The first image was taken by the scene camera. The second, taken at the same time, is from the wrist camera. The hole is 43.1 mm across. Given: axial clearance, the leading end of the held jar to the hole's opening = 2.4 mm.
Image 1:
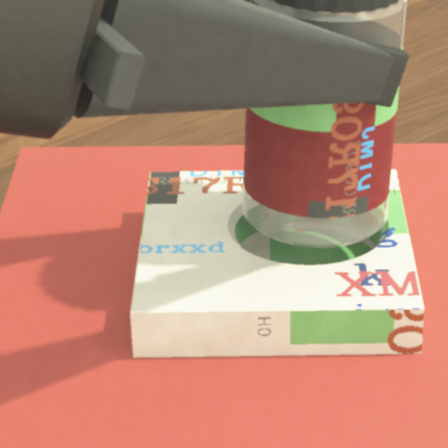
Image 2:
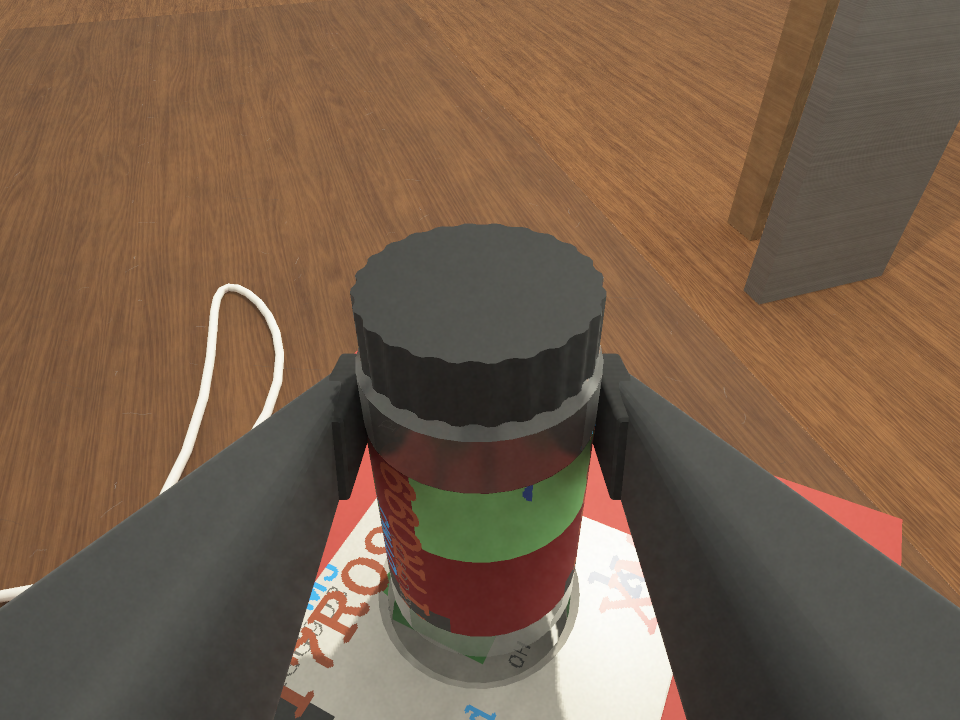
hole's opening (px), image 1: [308, 224]
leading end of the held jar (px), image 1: [314, 216]
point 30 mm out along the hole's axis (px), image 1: [309, 130]
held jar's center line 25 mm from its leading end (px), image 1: [319, 137]
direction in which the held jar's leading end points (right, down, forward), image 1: [-0.05, 0.87, 0.48]
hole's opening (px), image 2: [479, 584]
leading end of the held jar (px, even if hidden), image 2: [482, 572]
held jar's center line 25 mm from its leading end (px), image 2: [481, 505]
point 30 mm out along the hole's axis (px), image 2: [478, 510]
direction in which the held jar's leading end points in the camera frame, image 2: [0.01, 0.77, 0.63]
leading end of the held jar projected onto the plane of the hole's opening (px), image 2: [482, 578]
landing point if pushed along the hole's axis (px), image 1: [314, 224]

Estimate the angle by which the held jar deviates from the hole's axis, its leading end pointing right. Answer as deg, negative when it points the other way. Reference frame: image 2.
0

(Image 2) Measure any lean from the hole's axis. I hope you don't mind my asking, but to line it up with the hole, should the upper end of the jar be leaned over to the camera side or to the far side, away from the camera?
Camera side

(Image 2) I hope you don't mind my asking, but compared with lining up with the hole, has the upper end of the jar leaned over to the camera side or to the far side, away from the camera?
Far side

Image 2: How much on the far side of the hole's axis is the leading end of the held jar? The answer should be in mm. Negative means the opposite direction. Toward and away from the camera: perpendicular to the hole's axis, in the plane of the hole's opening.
1.6
